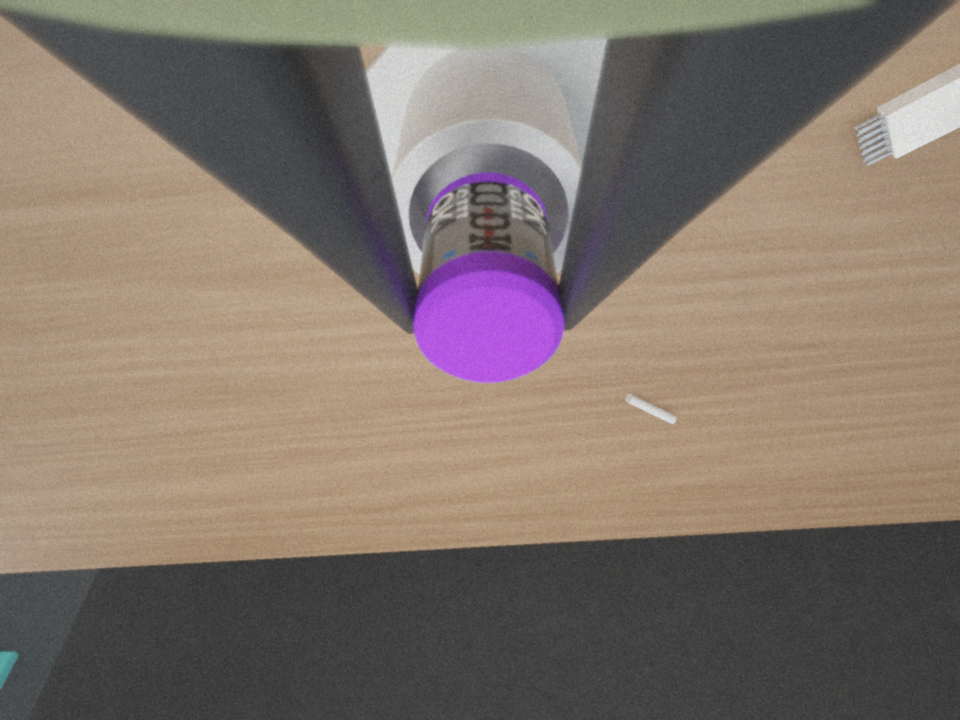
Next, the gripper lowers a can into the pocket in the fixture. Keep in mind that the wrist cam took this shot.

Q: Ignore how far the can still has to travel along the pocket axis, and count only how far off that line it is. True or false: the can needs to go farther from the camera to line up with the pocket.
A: False
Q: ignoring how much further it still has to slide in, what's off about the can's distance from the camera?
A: it's too far
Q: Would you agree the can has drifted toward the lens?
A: No
